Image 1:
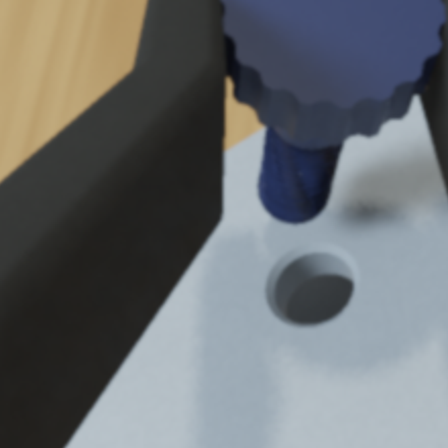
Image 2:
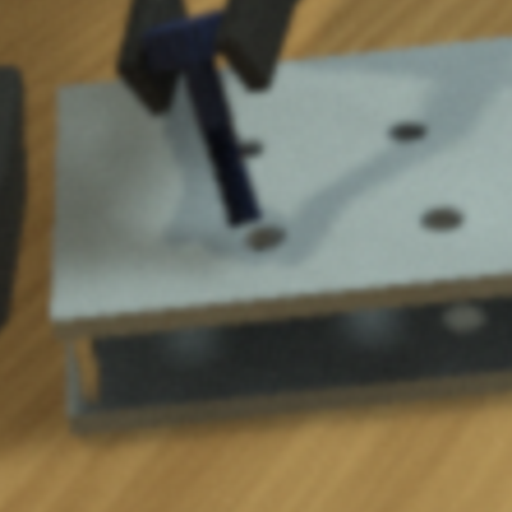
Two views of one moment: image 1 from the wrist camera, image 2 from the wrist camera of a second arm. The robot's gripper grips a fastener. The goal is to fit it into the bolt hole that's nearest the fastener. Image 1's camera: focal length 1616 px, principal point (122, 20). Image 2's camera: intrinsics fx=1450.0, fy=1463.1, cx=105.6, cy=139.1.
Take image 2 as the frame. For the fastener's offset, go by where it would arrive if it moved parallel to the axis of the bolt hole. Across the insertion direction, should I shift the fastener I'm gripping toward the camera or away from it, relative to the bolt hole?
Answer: I should shift it away from the camera.
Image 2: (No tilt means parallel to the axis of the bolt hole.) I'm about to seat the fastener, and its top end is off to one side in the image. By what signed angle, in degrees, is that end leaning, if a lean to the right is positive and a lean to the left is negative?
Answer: -12°
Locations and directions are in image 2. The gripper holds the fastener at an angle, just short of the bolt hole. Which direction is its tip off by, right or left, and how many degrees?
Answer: Right, 12 degrees
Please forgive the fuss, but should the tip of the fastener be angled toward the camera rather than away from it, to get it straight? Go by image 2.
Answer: No
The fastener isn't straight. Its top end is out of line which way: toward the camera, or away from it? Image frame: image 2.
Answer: away
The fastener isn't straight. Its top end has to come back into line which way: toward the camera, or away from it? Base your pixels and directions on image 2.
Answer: toward
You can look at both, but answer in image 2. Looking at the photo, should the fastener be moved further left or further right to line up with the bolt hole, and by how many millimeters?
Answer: Further right, 3 mm
